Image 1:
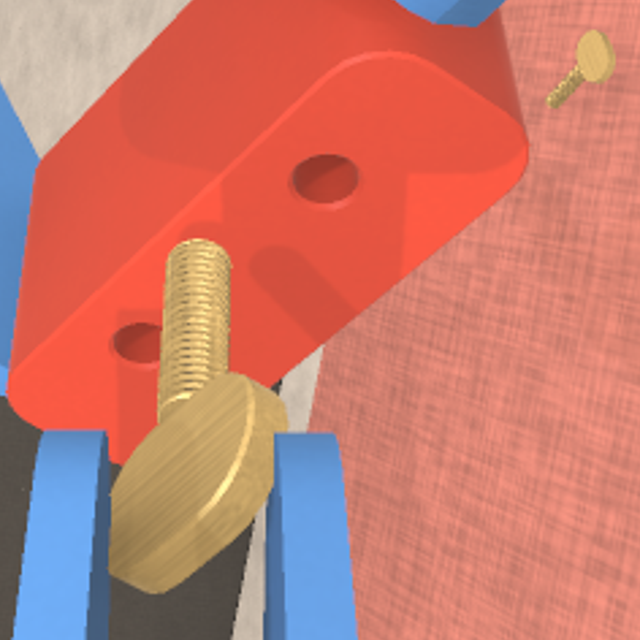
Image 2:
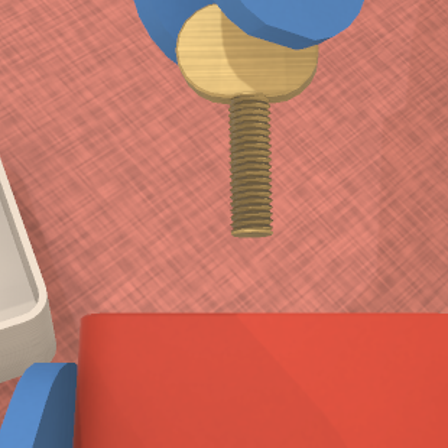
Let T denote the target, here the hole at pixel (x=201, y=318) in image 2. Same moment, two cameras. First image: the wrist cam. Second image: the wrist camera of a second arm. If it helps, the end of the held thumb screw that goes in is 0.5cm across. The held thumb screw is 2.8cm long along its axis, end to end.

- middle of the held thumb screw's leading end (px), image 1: (198, 262)
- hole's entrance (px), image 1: (326, 182)
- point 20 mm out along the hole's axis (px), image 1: (339, 371)
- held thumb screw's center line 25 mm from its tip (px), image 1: (188, 520)
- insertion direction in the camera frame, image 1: [-0.02, -0.68, 0.73]
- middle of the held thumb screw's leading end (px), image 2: (252, 235)
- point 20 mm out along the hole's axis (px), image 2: (206, 158)
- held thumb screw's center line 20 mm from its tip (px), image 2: (248, 67)
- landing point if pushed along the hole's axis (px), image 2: (250, 311)
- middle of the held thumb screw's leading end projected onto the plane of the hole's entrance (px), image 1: (200, 184)
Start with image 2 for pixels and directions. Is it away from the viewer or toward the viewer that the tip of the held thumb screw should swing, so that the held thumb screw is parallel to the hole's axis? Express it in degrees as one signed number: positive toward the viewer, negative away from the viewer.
3
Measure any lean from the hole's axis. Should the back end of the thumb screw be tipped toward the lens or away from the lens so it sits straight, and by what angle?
Away from the lens, 3°
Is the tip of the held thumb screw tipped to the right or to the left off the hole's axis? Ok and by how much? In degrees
right, 2°
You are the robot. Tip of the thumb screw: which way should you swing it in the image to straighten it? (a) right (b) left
b
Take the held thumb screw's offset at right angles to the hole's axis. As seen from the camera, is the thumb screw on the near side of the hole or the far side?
near
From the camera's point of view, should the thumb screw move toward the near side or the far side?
Toward the far side.
